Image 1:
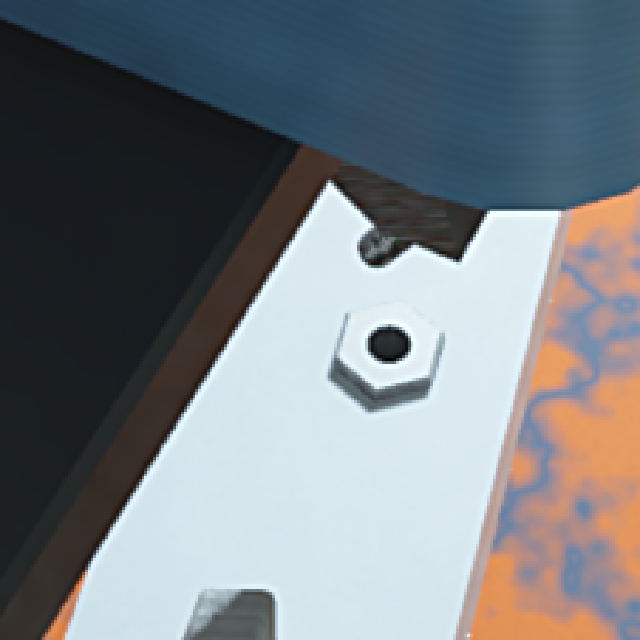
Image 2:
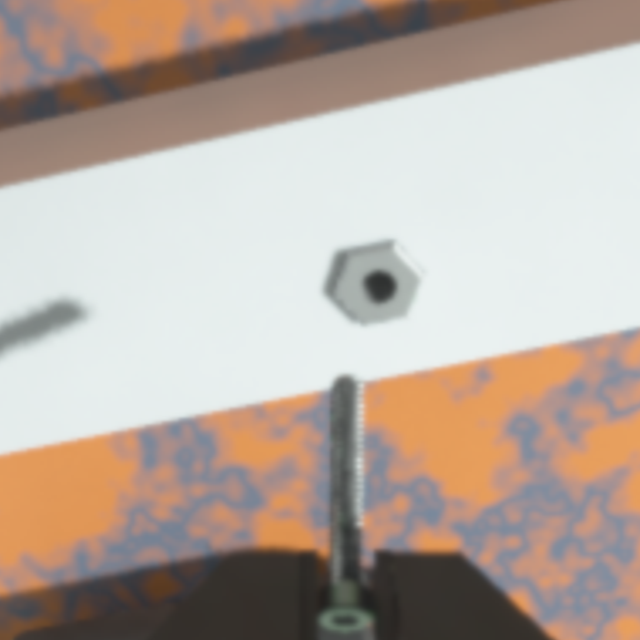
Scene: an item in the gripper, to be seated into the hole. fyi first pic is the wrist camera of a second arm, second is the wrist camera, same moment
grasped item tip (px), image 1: [374, 250]
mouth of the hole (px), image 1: [388, 344]
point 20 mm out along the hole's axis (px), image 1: [392, 207]
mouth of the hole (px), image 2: [379, 287]
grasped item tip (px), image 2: [347, 382]
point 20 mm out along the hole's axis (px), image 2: [388, 382]
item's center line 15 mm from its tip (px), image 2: [345, 527]
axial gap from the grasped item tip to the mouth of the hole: 19.4 mm
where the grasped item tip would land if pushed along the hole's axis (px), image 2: [342, 290]
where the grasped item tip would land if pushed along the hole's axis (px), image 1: [372, 381]

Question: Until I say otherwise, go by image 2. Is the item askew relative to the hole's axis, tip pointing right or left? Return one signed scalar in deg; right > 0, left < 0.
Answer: 4

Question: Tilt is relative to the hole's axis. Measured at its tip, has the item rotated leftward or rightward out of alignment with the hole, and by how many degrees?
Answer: Rightward, 4°

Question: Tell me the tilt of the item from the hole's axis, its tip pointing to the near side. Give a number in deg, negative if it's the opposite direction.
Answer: 26

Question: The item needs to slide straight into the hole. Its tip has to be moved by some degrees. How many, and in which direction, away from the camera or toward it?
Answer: 26 degrees, away from the camera.

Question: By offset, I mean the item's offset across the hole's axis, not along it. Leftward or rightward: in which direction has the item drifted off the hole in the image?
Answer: Leftward

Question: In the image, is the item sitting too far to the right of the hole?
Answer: No
